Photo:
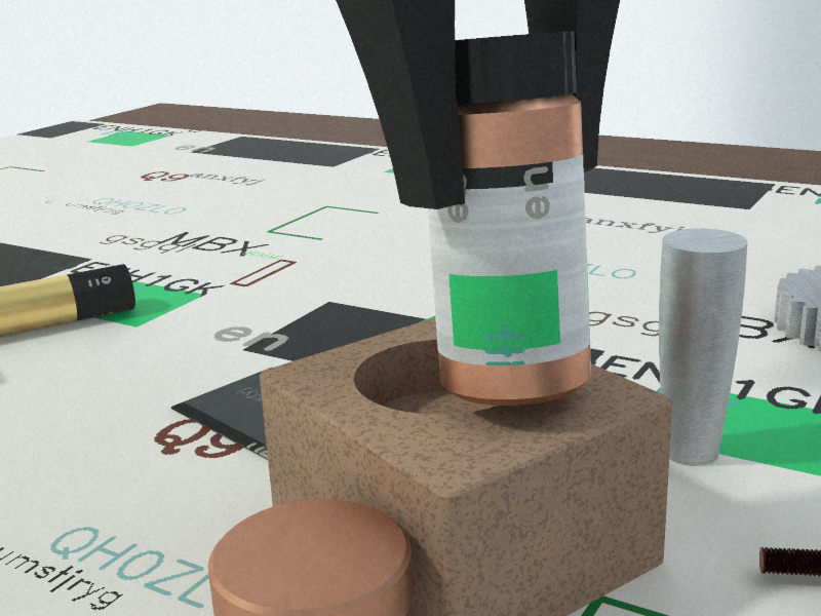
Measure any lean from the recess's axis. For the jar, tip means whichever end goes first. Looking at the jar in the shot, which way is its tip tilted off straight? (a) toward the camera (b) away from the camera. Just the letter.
a
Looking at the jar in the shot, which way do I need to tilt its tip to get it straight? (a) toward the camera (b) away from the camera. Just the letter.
b
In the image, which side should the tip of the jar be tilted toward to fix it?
Left
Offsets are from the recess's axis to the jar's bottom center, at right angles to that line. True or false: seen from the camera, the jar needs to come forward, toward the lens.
False
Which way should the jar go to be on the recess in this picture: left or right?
left
